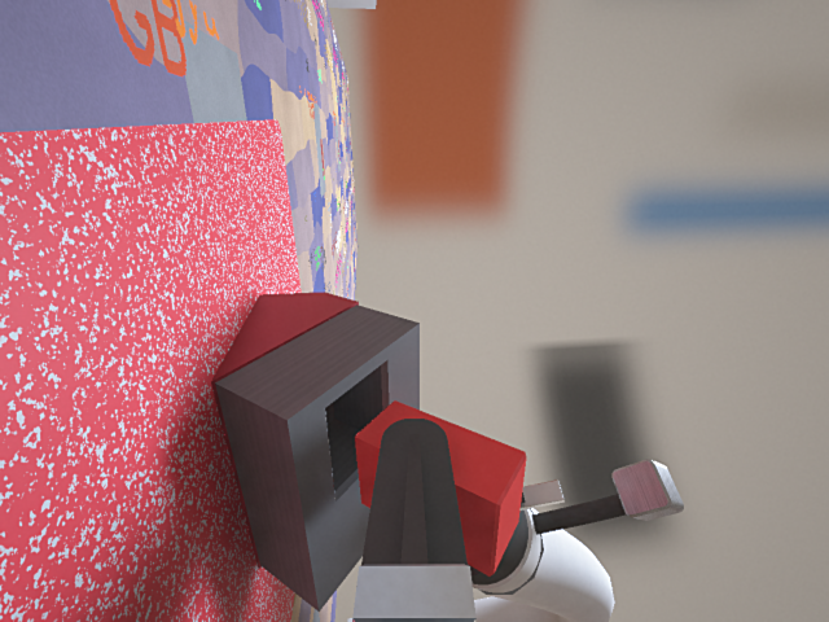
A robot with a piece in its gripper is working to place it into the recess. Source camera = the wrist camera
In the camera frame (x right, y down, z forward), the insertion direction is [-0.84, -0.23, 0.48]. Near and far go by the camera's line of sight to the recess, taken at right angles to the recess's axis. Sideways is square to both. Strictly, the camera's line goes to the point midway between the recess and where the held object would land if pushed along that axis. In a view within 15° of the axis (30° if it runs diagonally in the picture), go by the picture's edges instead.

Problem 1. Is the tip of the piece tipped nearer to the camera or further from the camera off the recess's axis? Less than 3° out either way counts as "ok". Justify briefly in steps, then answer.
If it were straight, the piece would be seen about 63° from end-on
It's seen about 62° from end-on
Its rear end leans 63 - 62 = 1° nearer to the camera, so its tip points further from the camera
Answer: ok
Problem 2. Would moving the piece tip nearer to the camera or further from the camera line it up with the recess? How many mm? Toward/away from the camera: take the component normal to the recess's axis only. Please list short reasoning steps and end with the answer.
Tip at (376, 450), recess at (362, 428)
Gap along the axis ≈ 6.2 mm
Pushed straight in, it lands at (362, 443)
Its miss has a component of 6.6 px further from the camera
Scale that way ≈ 1.37 px/mm
Offset = 6.6 / 1.37 = 4.8 mm
Answer: 4.8 mm nearer
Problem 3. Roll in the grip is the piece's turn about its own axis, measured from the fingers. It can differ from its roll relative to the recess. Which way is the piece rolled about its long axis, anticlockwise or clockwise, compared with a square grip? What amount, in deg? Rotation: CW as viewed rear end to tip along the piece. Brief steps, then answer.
Across its tip, its midline runs from (357, 468) to (392, 433)
Square in the fingers, that would run from (357, 468) to (392, 433)
So it's rolled about 0°
Answer: 0°
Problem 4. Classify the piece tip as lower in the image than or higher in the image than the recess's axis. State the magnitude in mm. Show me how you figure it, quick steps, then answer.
Tip at (376, 450), recess at (362, 428)
Gap along the axis ≈ 6.2 mm
Pushed straight in, it lands at (362, 443)
Its miss has a component of 12.9 px toward the bottom of the picture
Scale that way ≈ 2.9 px/mm
Offset = 12.9 / 2.9 = 4.4 mm
Answer: 4.4 mm lower
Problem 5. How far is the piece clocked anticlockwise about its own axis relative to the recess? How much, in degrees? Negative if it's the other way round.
0
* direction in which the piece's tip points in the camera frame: [-0.84, -0.22, 0.50]
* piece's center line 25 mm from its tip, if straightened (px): (437, 480)
